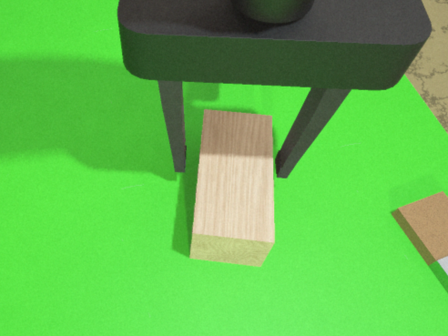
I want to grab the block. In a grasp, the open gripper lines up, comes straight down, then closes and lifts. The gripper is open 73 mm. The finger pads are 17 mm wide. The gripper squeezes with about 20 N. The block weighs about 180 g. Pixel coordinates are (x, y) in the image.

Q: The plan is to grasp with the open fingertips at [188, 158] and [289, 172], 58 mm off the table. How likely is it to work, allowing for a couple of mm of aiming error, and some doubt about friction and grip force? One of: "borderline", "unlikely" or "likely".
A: unlikely
